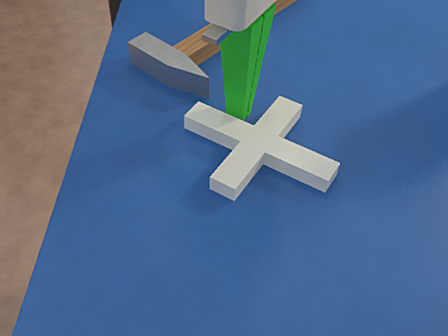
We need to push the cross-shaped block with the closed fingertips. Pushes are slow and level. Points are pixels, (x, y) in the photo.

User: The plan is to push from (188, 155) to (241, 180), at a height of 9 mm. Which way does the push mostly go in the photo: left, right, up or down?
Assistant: right

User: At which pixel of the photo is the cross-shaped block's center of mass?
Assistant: (258, 144)

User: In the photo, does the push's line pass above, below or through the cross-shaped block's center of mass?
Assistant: Below it

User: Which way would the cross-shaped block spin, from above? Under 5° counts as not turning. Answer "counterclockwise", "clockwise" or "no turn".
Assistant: counterclockwise
